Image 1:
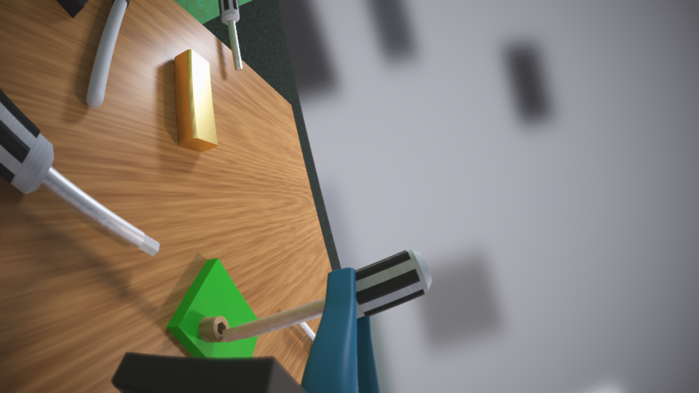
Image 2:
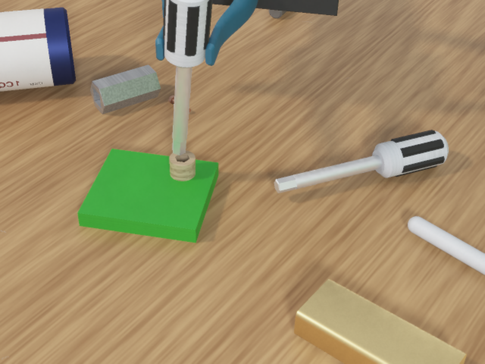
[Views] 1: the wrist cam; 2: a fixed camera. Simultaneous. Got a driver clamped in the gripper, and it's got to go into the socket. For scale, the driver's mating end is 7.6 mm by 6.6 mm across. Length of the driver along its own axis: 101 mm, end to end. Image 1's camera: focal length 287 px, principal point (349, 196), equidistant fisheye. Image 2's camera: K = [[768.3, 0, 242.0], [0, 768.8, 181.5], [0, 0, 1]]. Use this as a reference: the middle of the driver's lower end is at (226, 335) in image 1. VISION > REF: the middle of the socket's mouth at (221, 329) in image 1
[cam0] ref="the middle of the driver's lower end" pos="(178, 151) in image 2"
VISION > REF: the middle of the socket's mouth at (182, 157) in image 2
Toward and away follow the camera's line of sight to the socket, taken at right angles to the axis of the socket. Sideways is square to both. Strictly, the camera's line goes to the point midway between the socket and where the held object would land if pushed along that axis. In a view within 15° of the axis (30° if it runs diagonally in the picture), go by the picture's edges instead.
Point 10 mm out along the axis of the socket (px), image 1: (237, 328)

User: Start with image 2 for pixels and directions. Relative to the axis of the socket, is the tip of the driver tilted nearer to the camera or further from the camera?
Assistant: Further

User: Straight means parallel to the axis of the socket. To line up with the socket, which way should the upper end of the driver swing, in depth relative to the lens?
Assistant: Away from the lens
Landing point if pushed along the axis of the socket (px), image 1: (222, 336)

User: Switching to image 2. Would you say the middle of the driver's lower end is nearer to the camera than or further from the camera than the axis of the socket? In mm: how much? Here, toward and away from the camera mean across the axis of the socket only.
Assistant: Further, 3.2 mm

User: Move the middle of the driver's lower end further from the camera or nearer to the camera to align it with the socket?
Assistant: Nearer
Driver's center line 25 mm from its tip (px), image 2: (181, 115)
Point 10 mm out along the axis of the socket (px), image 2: (181, 142)
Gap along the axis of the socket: 2.1 mm

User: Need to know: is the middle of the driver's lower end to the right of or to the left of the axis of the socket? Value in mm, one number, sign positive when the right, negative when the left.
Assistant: -1.7

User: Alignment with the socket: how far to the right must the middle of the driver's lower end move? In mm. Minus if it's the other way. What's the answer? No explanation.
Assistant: 1.7
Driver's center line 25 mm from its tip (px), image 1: (267, 324)

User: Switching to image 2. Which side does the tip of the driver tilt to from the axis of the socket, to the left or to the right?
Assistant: Left

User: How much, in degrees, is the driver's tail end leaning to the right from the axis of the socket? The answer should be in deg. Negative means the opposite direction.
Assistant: 4
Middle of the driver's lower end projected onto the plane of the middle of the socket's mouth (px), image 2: (179, 154)
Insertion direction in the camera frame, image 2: [-0.02, 0.78, 0.63]

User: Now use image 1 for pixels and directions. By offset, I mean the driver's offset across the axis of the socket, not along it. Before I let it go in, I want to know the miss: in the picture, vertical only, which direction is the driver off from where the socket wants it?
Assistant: Down

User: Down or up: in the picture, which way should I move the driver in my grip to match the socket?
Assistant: up

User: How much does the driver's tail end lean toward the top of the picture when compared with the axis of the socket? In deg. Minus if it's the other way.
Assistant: 9

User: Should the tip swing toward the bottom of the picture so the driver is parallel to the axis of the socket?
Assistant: No
